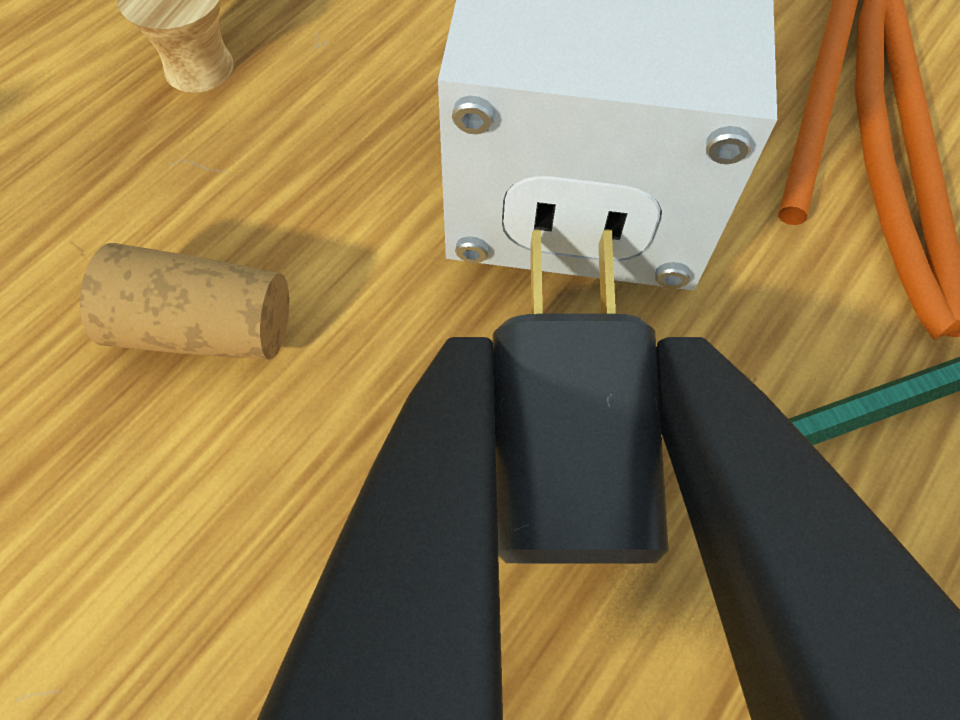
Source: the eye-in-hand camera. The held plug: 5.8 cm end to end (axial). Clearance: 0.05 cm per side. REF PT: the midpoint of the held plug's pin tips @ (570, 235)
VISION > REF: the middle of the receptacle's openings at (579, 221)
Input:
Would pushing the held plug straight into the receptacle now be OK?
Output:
No. Swing the held plug's rear end 8° to the left and 12° nearer to the camera, pivoting on its leading end. Move the held plug 1 mm to the right and 2 mm nearer to the camera. Then guide it straight in.
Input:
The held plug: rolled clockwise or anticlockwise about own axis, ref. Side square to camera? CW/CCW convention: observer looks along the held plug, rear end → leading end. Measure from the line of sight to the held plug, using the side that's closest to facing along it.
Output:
clockwise
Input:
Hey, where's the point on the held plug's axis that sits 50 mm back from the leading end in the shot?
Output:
(579, 513)
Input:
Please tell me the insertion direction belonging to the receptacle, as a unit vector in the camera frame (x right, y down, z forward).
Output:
[0.14, -0.88, 0.44]
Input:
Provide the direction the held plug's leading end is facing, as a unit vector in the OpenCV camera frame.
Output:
[0.00, -0.96, 0.26]
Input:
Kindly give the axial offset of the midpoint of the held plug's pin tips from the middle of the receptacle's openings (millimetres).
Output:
2 mm
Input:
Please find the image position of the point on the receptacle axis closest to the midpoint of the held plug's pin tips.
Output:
(578, 228)
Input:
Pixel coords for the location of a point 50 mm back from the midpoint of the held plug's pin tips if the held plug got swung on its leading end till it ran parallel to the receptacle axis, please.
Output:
(540, 498)
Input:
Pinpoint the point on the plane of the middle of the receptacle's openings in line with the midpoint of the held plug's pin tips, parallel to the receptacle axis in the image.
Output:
(570, 228)
